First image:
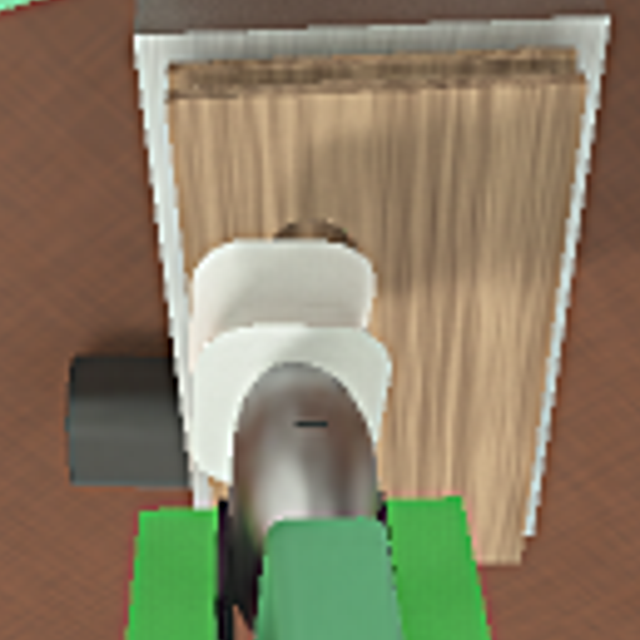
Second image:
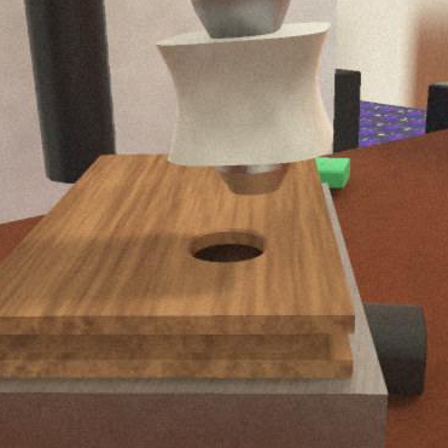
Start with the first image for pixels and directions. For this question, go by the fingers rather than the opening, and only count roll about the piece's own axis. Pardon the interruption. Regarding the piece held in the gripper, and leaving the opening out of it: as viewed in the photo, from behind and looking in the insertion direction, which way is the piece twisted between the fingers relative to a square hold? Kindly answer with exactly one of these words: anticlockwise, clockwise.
clockwise
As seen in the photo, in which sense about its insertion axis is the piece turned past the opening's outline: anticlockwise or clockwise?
clockwise
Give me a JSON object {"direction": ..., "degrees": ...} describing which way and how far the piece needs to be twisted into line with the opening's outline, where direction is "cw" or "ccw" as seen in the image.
{"direction": "ccw", "degrees": 7}
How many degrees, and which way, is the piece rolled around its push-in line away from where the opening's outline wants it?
7° clockwise.
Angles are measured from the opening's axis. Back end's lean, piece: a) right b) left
a
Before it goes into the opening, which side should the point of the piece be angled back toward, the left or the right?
It should be angled back toward the right.
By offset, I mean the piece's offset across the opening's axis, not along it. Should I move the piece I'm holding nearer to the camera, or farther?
I should move it farther.
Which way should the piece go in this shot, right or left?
It should go right.
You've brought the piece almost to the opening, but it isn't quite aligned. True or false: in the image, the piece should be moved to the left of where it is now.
False
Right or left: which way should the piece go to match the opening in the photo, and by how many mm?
Right, 5.1 mm
